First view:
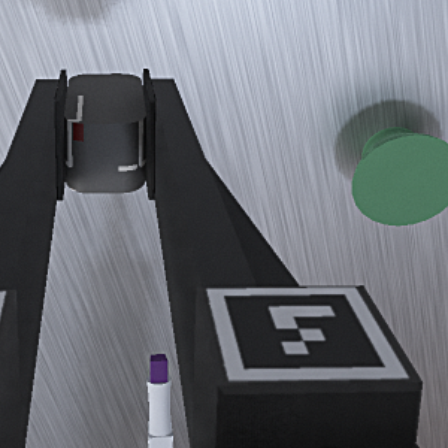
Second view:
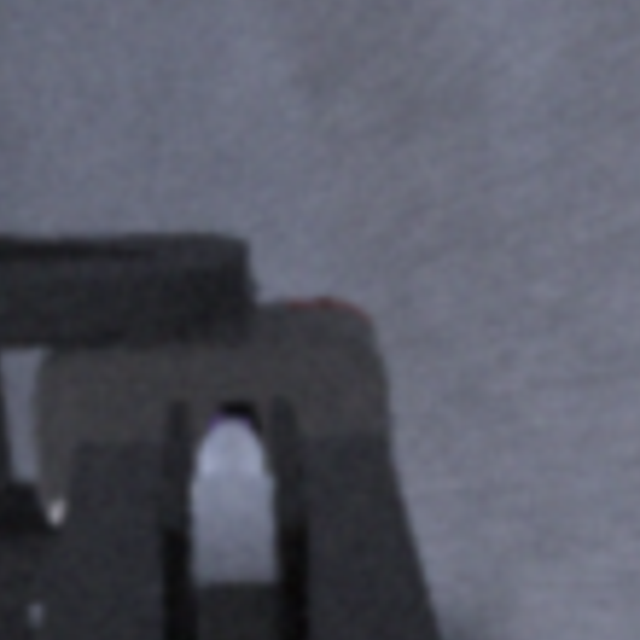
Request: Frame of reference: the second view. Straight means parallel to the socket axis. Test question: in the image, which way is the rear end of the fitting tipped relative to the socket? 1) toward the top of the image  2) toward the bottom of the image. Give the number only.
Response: 1
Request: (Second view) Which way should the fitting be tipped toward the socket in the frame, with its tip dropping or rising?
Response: rising
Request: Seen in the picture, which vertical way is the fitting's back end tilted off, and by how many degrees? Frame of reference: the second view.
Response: Up, 2°
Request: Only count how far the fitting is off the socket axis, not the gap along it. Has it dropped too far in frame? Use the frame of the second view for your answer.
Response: No
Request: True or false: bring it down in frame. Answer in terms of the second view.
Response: True
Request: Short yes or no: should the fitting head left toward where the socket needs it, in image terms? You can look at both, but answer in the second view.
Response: No
